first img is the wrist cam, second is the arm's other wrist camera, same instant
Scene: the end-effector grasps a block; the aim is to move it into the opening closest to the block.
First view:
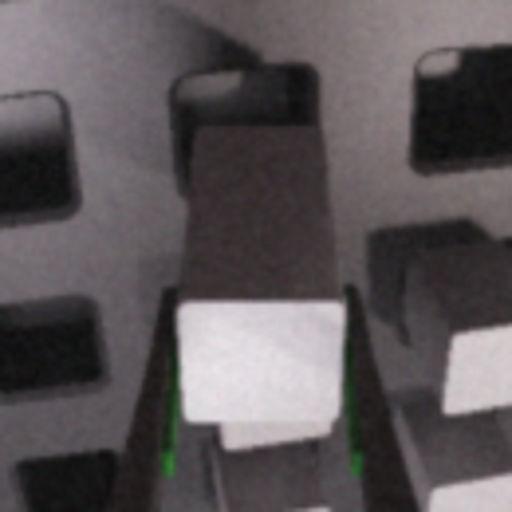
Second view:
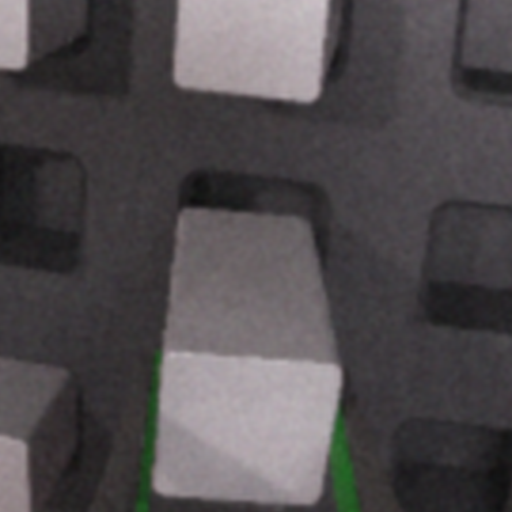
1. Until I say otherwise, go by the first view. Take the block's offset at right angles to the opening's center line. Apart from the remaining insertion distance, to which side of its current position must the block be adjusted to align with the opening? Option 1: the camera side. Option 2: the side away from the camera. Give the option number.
1
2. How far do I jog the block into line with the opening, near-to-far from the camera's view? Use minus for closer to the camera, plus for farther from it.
-1 mm
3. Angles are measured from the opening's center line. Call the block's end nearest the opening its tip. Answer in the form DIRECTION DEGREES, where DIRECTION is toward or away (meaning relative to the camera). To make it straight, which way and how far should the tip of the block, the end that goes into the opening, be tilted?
toward 3
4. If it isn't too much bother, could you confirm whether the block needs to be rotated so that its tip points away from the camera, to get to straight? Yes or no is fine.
No
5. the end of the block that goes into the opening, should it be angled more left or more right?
left
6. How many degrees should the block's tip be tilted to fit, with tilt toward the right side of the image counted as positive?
-9°
